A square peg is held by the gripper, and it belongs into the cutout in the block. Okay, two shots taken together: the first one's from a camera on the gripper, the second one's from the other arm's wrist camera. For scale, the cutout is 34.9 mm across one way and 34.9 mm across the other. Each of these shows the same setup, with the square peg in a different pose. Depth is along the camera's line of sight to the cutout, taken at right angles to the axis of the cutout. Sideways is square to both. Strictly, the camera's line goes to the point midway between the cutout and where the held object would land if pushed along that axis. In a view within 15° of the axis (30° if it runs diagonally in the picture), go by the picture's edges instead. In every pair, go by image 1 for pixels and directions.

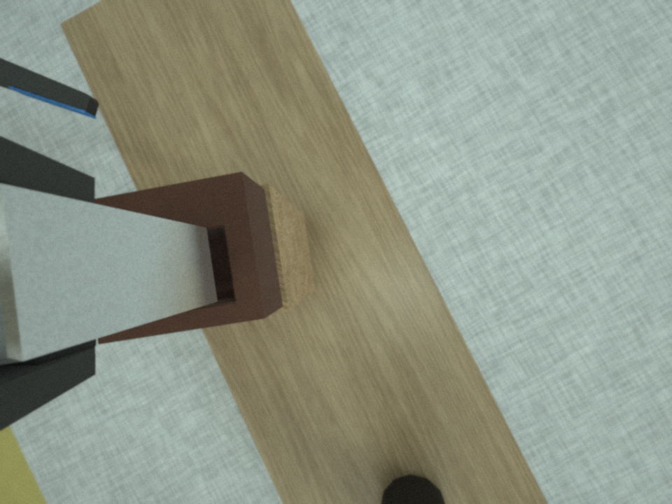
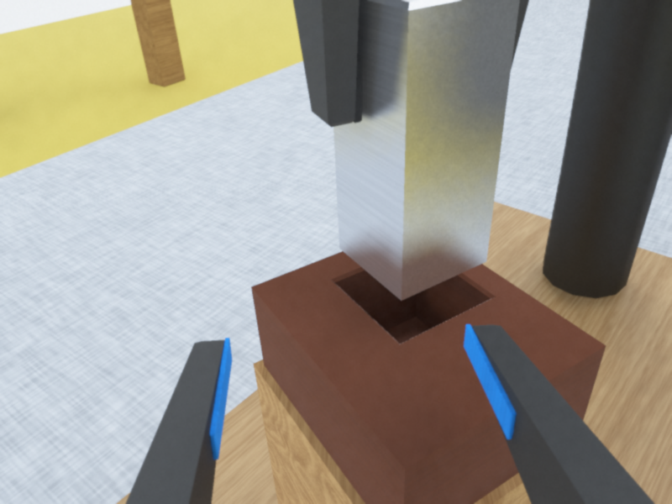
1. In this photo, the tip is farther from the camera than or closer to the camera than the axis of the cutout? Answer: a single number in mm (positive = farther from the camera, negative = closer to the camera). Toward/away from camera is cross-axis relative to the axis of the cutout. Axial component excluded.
0.0
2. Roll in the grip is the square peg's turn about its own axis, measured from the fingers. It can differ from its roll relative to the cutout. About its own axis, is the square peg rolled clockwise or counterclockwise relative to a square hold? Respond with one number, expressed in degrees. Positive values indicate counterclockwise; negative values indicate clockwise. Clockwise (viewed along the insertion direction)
7.9
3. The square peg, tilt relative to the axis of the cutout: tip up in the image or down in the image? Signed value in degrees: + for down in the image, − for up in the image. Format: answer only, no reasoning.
0.0
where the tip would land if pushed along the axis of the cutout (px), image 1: [192, 269]

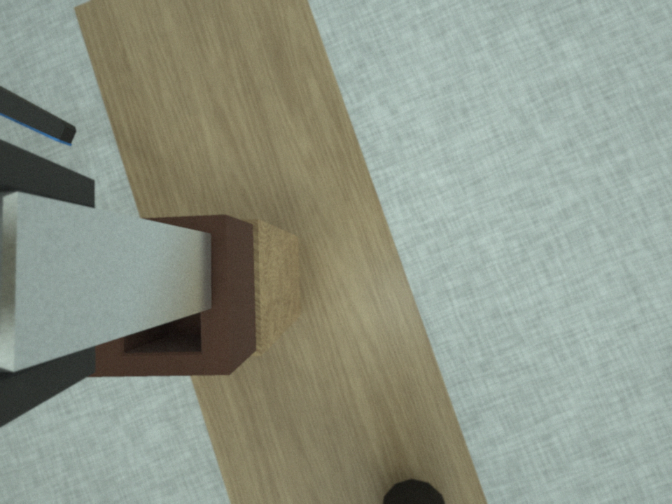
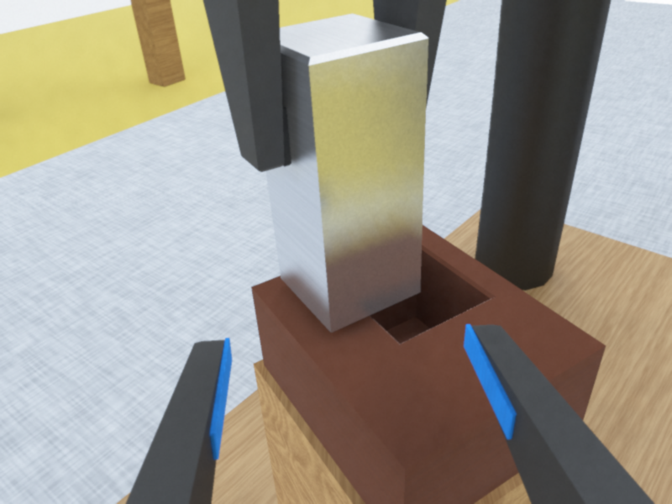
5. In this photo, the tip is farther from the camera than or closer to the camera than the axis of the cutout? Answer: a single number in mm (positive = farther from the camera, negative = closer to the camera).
-11.1
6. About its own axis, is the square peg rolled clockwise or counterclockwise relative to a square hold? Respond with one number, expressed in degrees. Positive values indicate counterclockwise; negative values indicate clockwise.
0.0
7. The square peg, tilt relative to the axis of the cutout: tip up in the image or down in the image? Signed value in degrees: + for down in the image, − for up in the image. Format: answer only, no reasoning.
0.5
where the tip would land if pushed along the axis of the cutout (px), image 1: [179, 271]

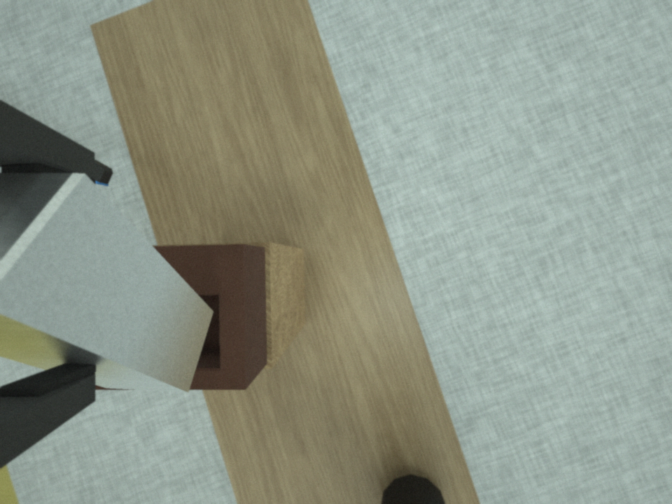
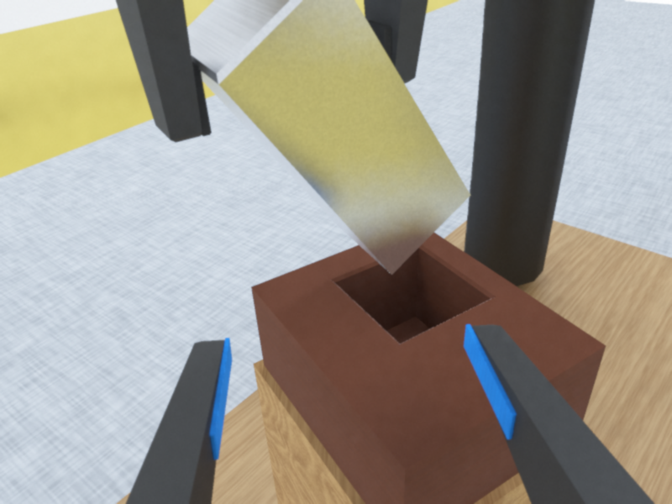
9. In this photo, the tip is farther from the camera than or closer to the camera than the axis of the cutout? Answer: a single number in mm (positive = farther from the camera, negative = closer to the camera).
-5.9
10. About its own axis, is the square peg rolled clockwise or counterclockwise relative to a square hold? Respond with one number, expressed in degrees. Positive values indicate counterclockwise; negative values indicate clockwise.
-3.2
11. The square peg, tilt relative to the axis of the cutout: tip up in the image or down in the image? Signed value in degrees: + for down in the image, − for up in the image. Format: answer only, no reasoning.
30.1
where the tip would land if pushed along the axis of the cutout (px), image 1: [196, 333]

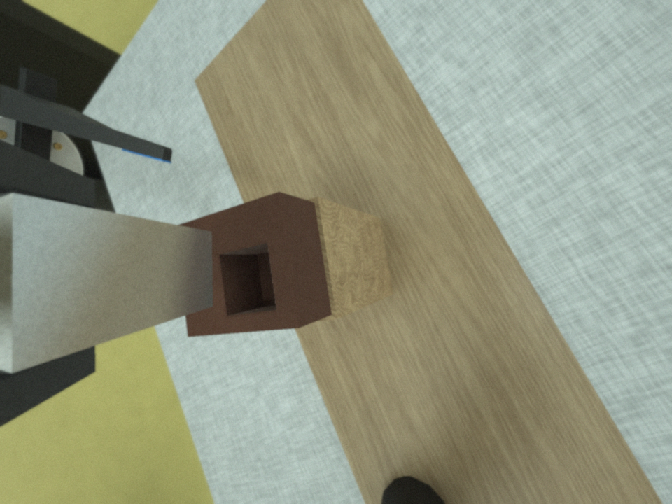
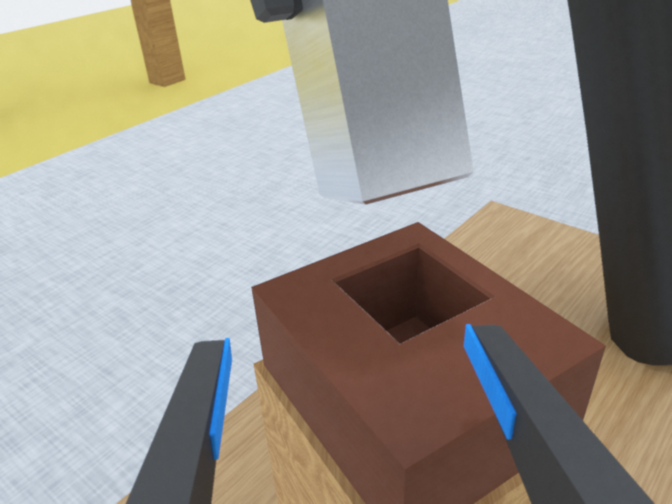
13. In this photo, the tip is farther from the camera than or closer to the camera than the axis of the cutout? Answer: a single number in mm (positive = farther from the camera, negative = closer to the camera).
1.2
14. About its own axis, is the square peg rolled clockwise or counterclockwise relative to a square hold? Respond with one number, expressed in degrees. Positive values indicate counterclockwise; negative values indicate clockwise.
0.0
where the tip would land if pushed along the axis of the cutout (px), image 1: [242, 266]

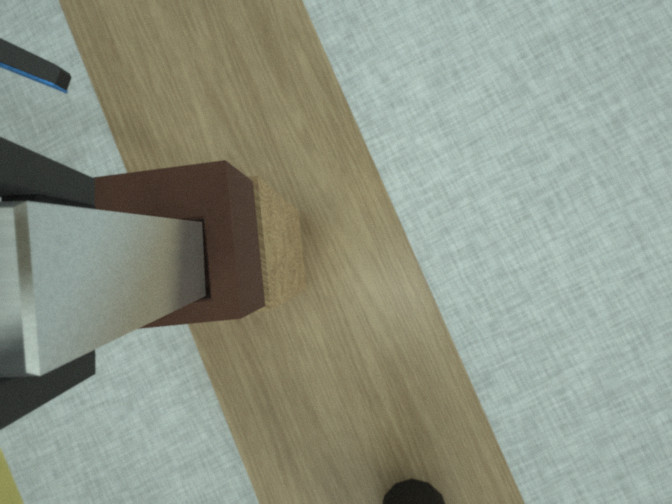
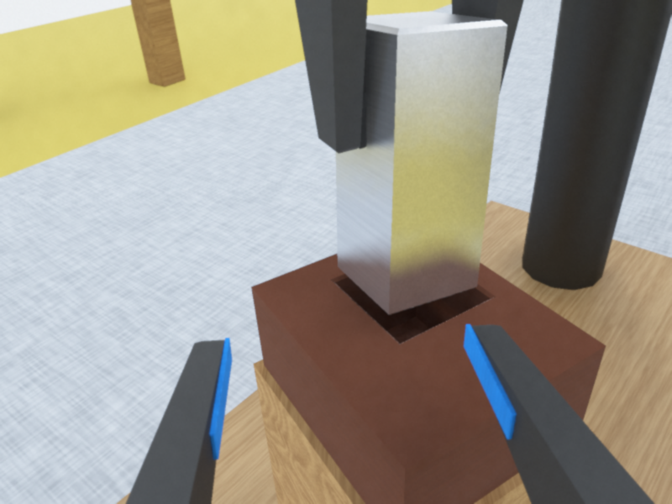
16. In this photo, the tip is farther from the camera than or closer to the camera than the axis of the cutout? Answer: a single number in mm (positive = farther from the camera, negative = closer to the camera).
-1.8
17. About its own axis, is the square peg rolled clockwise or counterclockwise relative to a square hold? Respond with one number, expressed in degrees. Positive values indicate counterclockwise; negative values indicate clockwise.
0.2
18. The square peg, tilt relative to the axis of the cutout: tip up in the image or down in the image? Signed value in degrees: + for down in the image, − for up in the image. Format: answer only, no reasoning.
-4.3
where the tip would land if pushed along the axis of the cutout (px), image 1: [171, 260]
